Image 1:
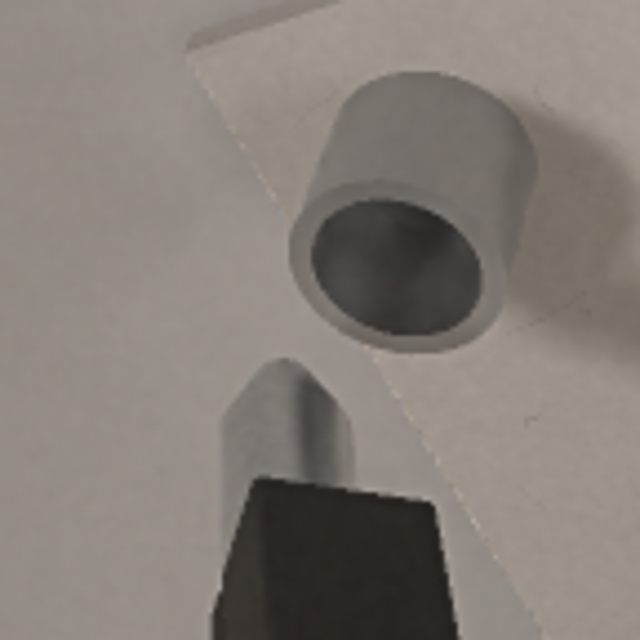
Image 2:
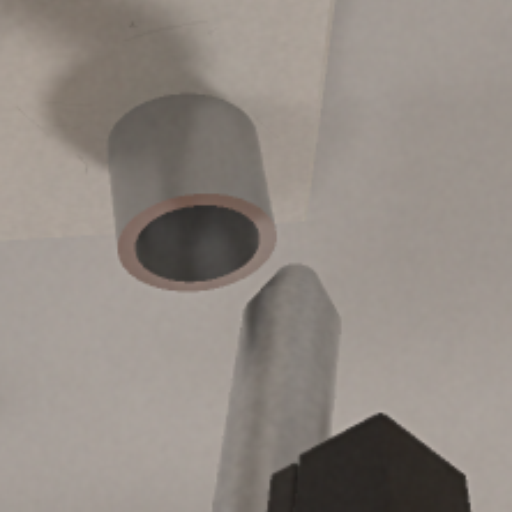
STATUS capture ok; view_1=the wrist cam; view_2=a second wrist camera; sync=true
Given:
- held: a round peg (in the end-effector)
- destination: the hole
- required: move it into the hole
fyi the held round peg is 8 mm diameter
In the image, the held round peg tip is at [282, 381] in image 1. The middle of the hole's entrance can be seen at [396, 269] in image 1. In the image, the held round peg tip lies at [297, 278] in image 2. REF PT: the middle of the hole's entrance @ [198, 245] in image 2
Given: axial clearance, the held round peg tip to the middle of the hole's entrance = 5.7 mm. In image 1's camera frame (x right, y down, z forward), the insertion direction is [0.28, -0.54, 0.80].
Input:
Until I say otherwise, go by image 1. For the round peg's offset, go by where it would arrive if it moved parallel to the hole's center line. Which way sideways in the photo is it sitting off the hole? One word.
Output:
left
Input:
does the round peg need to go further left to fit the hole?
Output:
no
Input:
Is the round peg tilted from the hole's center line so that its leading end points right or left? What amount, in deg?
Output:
15° left
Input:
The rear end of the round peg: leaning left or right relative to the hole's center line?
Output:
right
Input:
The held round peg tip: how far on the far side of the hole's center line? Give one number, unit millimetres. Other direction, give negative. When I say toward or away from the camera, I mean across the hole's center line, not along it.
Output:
+6.4
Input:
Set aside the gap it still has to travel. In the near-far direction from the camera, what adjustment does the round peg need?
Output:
Move it nearer the camera.
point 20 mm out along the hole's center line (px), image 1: [318, 510]
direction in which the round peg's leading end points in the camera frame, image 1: [0.01, -0.52, 0.85]
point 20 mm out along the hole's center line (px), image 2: [229, 451]
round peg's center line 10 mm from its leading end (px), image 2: [285, 373]
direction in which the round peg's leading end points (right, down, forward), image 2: [0.02, -0.77, 0.64]
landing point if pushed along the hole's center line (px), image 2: [286, 225]
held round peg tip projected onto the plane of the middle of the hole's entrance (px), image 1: [305, 319]
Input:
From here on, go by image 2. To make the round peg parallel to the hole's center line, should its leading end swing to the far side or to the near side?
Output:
near side
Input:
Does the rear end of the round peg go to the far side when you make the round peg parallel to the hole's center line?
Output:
yes
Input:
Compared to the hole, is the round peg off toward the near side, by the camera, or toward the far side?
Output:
Toward the near side, 0.8 mm.
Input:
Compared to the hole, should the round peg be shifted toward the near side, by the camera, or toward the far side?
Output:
Toward the far side, 0.8 mm.
